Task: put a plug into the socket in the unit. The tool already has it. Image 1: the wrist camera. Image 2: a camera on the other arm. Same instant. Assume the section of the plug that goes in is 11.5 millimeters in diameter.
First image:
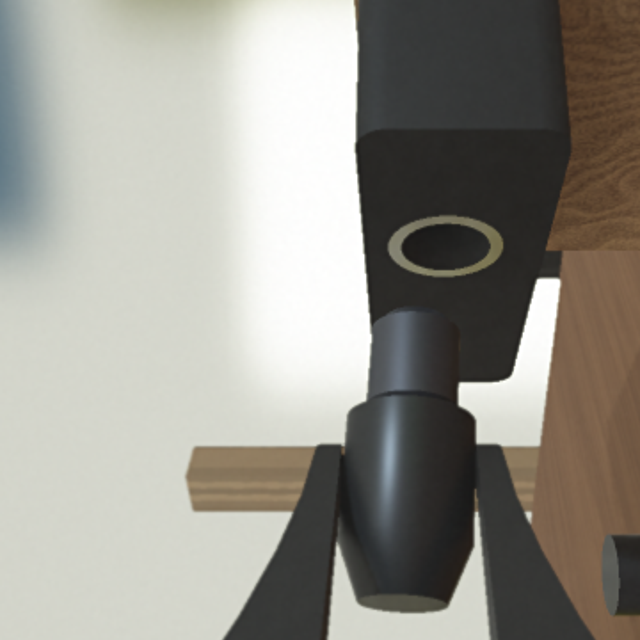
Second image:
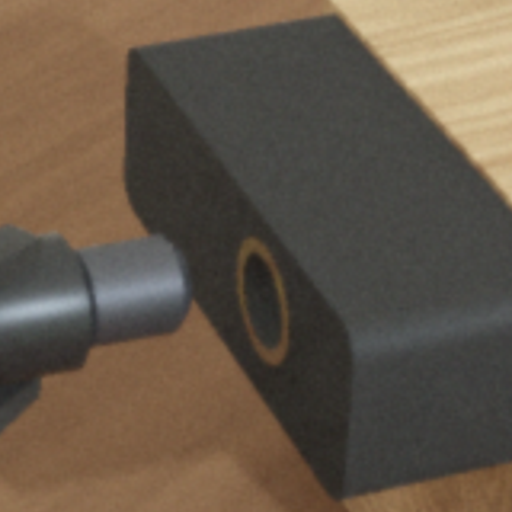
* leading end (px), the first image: (416, 321)
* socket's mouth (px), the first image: (445, 247)
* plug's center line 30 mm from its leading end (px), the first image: (405, 550)
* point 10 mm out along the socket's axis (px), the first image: (446, 315)
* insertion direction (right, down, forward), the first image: [0.00, -0.92, 0.40]
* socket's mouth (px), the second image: (262, 301)
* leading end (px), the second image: (178, 281)
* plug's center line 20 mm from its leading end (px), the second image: (15, 310)
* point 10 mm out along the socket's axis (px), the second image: (182, 317)
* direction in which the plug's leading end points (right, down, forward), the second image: [0.93, -0.16, 0.33]
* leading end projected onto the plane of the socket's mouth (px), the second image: (258, 266)
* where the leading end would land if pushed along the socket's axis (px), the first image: (416, 254)
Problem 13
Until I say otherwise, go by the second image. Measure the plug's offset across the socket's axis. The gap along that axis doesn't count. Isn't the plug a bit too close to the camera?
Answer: Yes
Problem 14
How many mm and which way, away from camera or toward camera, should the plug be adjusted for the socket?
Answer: 1 mm away from the camera.
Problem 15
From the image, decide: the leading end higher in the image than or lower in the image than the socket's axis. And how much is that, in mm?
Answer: higher, 4 mm
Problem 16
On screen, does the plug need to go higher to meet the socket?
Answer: No
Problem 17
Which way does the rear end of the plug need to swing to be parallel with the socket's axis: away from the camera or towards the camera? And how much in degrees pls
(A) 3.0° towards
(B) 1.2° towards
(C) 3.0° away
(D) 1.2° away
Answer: C
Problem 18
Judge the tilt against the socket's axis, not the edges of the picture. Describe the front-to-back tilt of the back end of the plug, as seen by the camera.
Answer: Leaning toward the camera
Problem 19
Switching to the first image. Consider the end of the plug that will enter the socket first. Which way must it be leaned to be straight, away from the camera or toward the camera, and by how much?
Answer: Toward the camera, 1.8°
